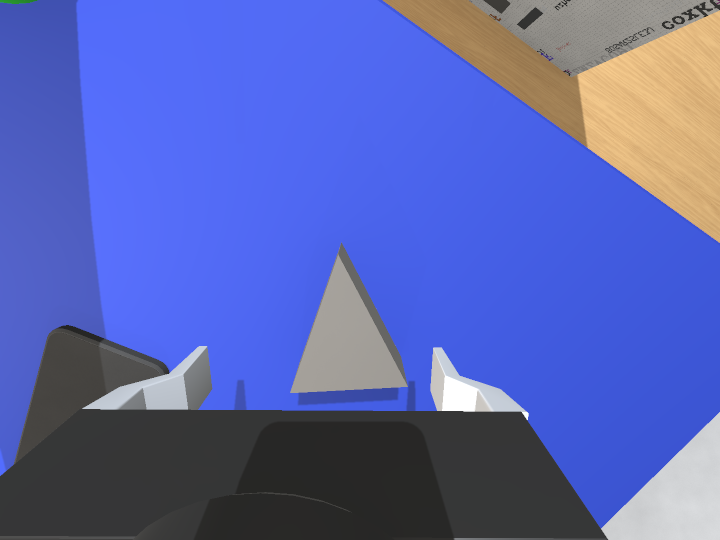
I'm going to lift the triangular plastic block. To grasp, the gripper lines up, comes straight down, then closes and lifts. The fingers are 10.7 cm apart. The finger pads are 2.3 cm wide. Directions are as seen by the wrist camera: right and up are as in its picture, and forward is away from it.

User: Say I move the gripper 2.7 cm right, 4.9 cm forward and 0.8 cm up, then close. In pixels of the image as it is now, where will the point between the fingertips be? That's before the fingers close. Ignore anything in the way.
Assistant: (373, 333)

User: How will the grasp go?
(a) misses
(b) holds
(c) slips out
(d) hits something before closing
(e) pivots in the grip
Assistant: b
